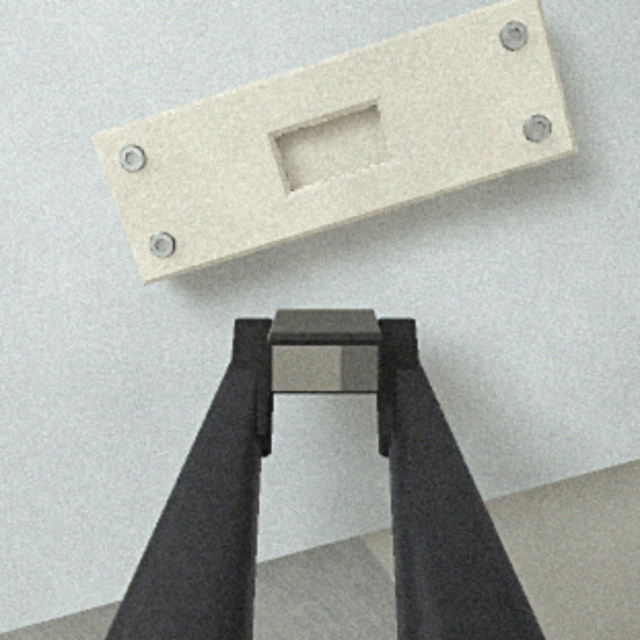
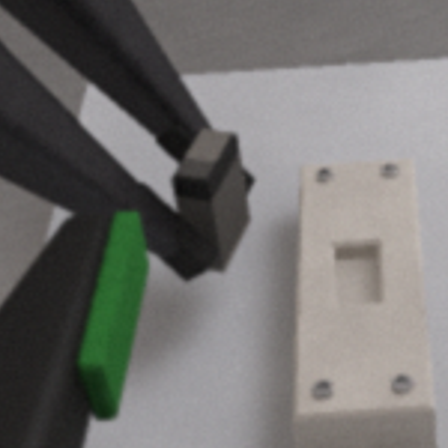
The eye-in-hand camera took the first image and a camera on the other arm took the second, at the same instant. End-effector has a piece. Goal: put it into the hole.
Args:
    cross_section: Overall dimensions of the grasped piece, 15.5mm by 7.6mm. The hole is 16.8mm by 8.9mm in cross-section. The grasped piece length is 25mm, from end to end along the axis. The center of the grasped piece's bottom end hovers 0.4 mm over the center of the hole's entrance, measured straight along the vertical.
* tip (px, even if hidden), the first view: (325, 331)
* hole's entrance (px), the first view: (333, 148)
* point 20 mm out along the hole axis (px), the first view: (330, 148)
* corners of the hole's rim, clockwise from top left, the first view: (273, 136), (377, 103), (393, 160), (290, 192)
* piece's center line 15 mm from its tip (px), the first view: (325, 351)
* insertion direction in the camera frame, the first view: [0.03, -0.20, 0.98]
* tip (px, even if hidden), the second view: (220, 246)
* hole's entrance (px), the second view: (356, 271)
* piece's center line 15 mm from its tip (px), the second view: (211, 191)
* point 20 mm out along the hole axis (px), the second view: (349, 193)
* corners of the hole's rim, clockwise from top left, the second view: (333, 244), (377, 241), (379, 299), (333, 303)
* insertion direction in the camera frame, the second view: [0.03, 0.82, 0.58]
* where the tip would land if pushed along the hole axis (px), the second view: (221, 247)
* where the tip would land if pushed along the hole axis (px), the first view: (325, 330)
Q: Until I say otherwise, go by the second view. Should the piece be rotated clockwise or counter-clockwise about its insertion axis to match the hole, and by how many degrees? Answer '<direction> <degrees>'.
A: counter-clockwise 17
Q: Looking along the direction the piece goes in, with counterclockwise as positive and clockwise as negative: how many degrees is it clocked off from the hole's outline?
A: -17°
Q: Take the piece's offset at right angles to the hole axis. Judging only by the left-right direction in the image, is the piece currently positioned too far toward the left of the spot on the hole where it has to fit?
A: Yes
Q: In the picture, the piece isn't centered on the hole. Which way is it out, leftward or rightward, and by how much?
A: Leftward, 26.1 mm
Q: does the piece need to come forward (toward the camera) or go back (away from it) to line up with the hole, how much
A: forward, 12.9 mm
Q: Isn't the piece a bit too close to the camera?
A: No
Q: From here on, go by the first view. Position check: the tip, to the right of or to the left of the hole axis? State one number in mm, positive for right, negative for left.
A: -1.3
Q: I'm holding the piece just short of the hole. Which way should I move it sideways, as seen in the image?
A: Right.
